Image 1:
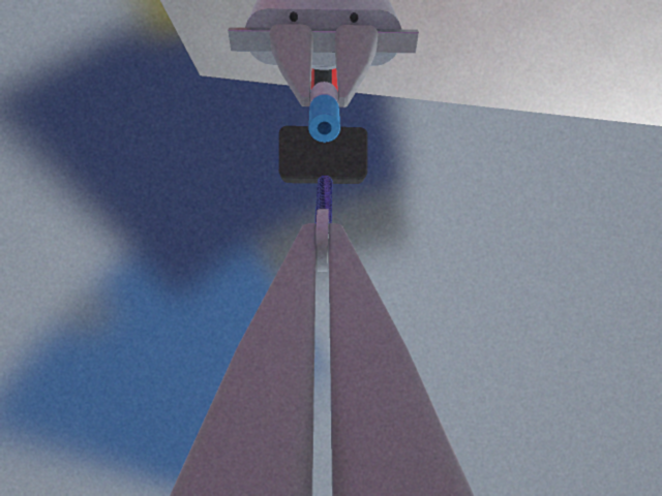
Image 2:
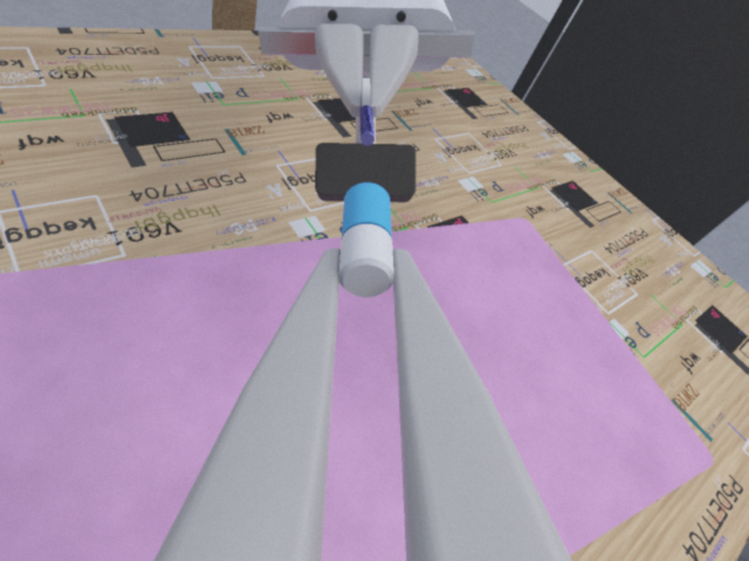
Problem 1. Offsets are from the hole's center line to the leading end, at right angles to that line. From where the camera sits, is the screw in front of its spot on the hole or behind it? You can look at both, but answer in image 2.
behind
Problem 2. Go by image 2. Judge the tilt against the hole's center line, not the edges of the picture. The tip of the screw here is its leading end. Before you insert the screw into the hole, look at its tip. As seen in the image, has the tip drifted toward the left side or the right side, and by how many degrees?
The right side, 2 degrees
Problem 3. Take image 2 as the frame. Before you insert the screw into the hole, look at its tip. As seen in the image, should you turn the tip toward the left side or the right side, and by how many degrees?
The left side, 2 degrees
